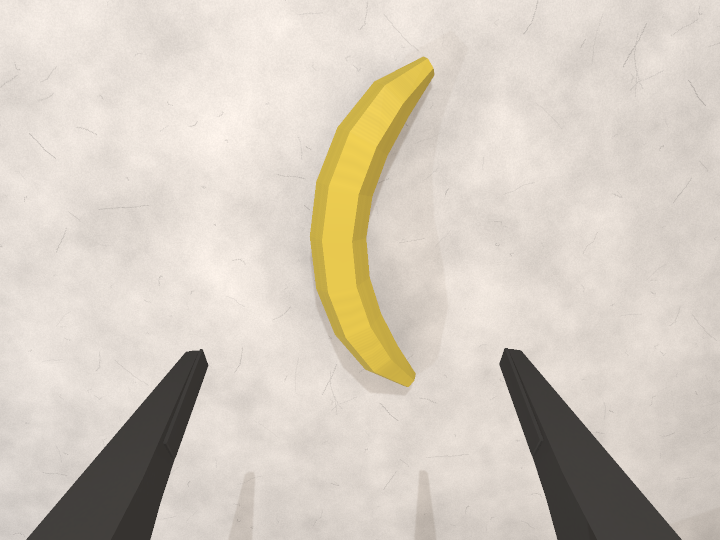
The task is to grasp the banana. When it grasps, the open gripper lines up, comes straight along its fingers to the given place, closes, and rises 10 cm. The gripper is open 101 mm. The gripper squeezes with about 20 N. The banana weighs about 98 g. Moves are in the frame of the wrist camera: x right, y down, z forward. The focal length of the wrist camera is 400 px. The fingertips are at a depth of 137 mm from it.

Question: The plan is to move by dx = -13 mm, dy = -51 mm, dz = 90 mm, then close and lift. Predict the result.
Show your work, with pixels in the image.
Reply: Open fingertips: (243, 232) and (422, 232)
Their height above the table: 13 mm
Way in: clear.
The fingers overlap it by 19 mm from their tips.
Width at the pads: 31 mm
Once gripped, the pads press on it about 10° from head-on.
Weight: about 98 g
Center of mass: (358, 237)
The pads can hold that.
Answer: It's held firmly, and lifts cleanly.

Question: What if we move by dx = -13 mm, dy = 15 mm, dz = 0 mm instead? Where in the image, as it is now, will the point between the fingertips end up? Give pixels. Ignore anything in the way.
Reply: (317, 400)

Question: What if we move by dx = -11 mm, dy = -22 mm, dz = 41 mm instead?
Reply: (330, 286)
